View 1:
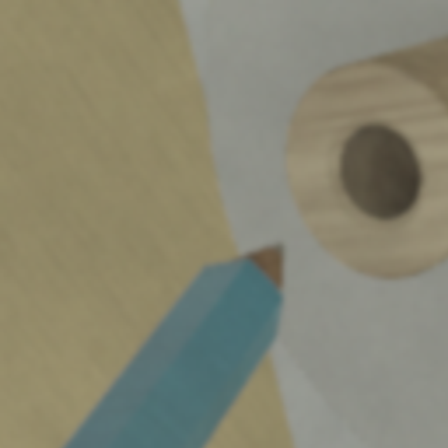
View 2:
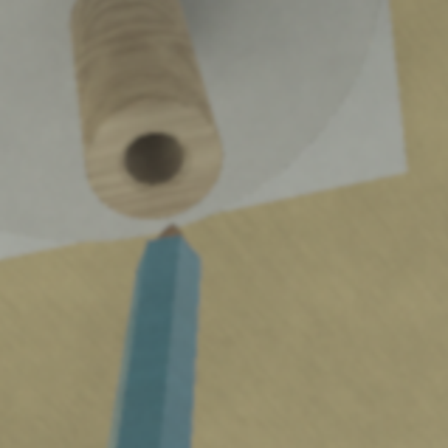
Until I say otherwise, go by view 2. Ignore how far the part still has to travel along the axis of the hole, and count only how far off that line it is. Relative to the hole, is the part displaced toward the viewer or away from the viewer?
Toward the viewer
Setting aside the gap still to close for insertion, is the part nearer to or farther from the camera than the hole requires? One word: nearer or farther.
nearer
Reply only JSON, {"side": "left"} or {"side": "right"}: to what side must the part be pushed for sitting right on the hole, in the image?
{"side": "left"}
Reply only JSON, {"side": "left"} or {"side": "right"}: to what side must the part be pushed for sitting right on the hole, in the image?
{"side": "left"}
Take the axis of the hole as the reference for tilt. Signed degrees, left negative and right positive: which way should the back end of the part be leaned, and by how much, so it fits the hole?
+7°
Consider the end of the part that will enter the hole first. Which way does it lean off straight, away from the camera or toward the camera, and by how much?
Away from the camera, 12°
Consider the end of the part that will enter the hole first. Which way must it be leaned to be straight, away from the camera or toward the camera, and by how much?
Toward the camera, 12°
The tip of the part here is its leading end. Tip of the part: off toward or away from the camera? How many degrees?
Away, 12°
